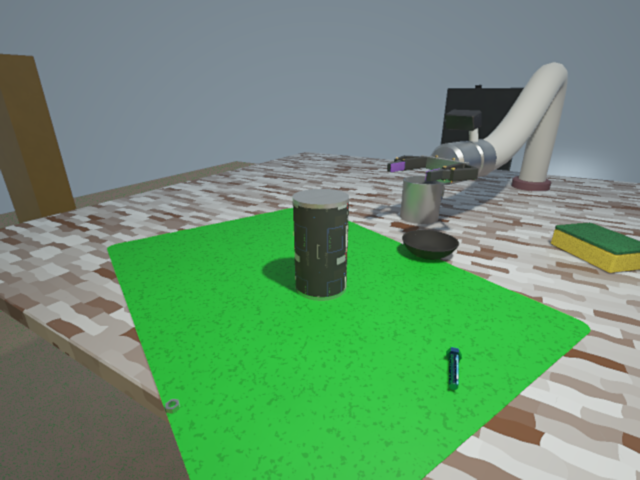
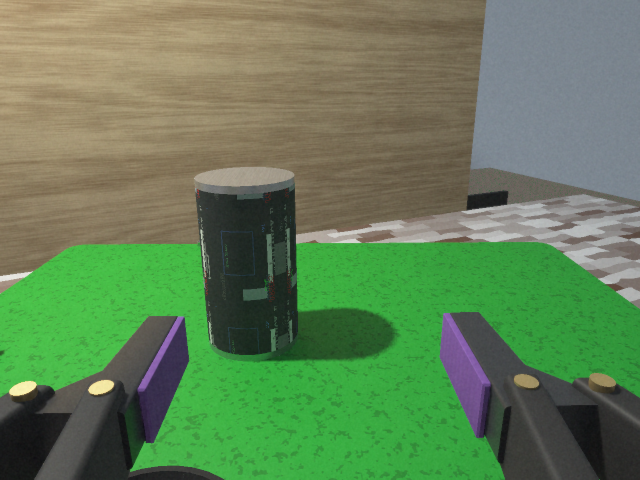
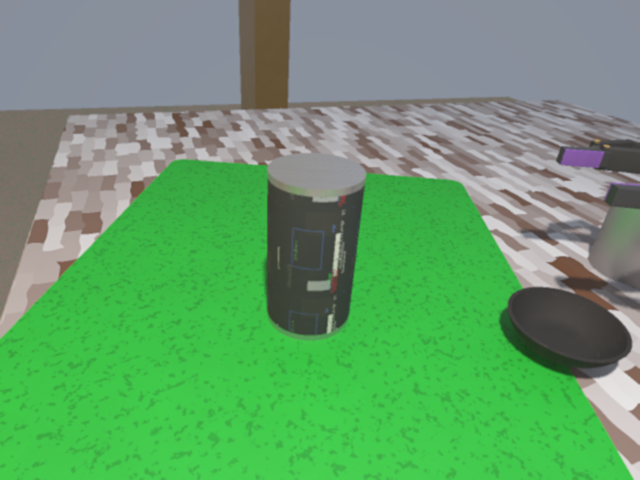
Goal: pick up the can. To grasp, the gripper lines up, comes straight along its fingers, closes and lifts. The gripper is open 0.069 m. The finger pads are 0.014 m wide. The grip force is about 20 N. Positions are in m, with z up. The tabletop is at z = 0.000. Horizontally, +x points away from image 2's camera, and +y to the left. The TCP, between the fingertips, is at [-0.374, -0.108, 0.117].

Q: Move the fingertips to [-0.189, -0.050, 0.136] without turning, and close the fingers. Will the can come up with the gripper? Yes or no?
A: No
